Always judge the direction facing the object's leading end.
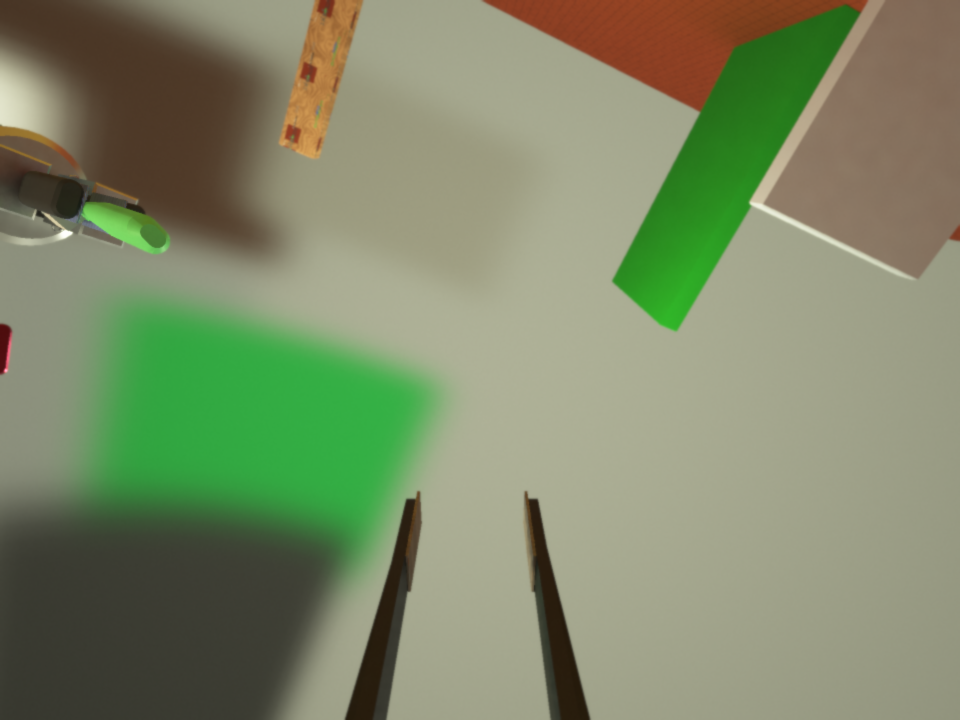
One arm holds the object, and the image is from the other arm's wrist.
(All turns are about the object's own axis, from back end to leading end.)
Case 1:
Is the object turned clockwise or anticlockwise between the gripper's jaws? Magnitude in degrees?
clockwise, 28°
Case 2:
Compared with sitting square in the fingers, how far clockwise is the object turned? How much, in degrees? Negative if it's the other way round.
+28
